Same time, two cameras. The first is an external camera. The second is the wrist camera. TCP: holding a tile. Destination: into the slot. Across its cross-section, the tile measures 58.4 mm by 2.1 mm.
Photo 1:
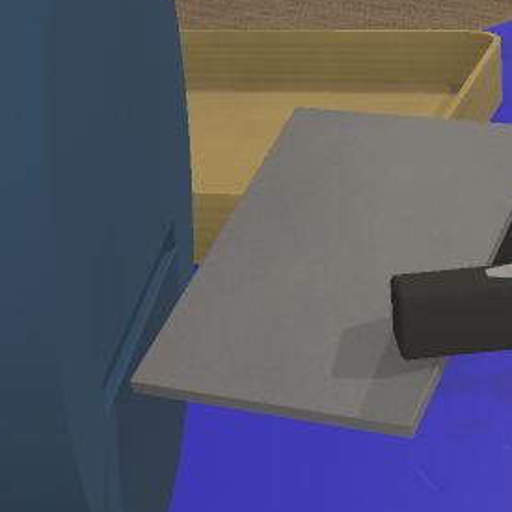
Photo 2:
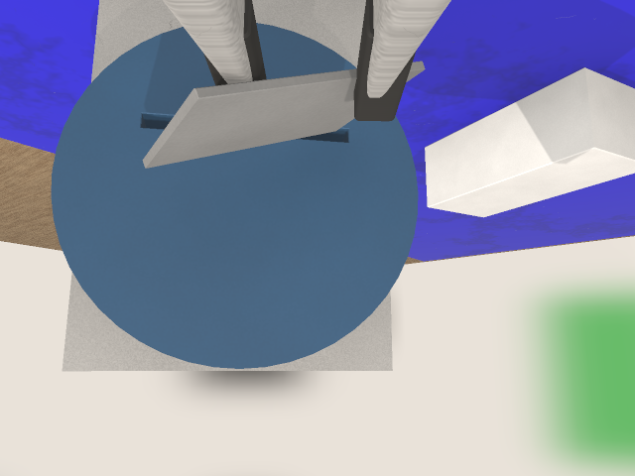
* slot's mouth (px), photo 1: (143, 306)
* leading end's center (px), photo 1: (219, 239)
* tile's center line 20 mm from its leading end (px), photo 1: (348, 254)
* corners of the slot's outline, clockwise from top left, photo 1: (174, 221), (176, 246), (106, 412), (103, 381)
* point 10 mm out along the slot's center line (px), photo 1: (211, 304)
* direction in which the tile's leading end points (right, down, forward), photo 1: [-0.89, -0.10, 0.45]
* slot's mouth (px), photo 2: (248, 128)
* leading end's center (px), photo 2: (249, 144)
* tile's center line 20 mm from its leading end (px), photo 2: (282, 115)
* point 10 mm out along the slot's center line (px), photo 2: (250, 113)
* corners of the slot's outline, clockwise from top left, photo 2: (141, 113), (349, 128), (349, 142), (140, 127)
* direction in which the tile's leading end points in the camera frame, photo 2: [-0.50, 0.20, 0.84]
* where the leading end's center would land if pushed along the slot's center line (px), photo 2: (247, 160)
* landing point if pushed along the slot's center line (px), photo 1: (137, 242)
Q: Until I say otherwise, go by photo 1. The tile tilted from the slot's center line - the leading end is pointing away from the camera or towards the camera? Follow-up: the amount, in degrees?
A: 19° away
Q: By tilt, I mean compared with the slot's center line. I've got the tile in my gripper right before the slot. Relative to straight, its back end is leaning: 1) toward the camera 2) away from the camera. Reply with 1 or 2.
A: 1
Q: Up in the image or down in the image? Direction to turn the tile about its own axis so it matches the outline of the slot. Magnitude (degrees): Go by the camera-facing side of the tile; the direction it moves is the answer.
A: 22° up
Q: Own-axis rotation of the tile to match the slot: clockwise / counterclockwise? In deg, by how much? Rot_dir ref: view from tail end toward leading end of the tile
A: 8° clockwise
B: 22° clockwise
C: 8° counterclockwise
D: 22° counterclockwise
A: B
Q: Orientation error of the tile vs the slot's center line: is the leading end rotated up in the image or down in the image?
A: up
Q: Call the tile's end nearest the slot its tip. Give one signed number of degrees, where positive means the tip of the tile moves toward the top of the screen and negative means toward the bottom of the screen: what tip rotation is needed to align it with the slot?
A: -8
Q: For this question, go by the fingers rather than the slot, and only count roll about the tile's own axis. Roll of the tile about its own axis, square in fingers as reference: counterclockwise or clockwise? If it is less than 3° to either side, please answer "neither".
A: counterclockwise
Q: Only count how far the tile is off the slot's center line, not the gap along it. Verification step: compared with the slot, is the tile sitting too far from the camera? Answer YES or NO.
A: NO
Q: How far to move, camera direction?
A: 3.6 mm away from the camera.
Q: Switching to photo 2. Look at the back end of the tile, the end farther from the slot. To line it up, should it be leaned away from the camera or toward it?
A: Toward it
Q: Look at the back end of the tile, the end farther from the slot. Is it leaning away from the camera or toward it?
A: Away
